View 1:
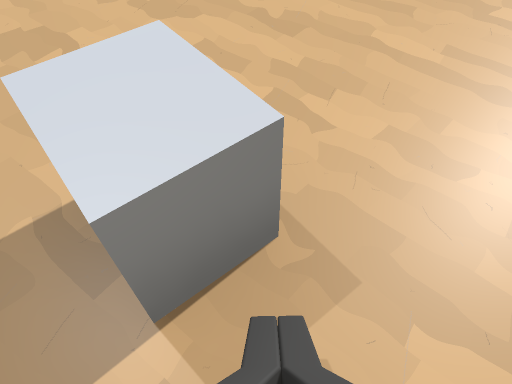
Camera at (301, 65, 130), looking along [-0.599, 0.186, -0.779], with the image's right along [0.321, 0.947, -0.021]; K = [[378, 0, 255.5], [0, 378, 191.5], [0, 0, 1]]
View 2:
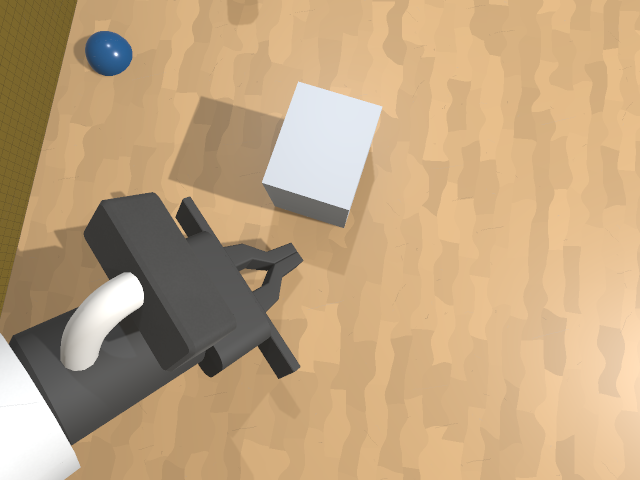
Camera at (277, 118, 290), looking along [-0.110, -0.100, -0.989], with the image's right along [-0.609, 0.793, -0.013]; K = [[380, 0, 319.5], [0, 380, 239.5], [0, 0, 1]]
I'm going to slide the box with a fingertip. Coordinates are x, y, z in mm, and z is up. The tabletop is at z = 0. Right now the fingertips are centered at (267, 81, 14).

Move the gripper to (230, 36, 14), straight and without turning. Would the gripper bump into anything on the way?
Yes

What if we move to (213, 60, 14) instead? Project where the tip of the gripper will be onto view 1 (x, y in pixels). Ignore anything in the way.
(174, 218)

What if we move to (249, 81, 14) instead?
(257, 283)

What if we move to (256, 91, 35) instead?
(297, 263)

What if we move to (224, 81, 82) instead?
(218, 61)

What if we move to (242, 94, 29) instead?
(286, 231)
